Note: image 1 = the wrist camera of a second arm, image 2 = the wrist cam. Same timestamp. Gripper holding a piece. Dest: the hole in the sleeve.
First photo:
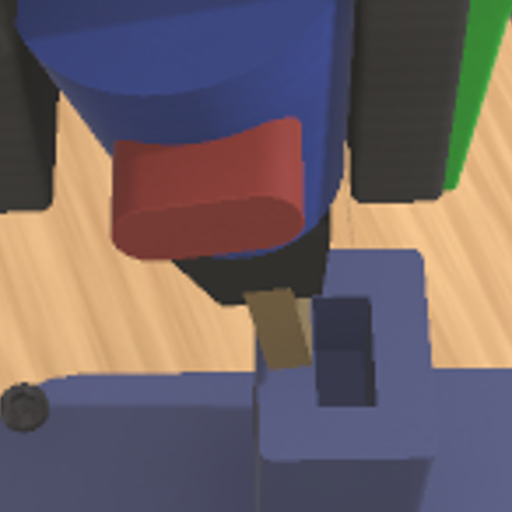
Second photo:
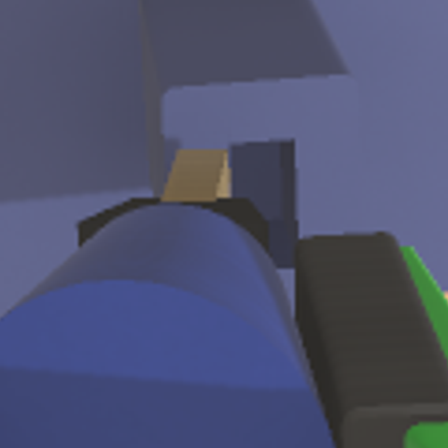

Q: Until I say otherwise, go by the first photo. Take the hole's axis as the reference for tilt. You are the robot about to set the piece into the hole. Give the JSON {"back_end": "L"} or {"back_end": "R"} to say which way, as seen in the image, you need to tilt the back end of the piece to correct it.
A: {"back_end": "R"}

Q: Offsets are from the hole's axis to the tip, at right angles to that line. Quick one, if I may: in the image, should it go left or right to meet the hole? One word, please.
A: right

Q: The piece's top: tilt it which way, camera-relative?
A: Toward the camera.

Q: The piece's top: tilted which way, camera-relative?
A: Away from the camera.

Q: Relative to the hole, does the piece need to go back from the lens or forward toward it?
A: Forward toward the lens, 1.2 mm.
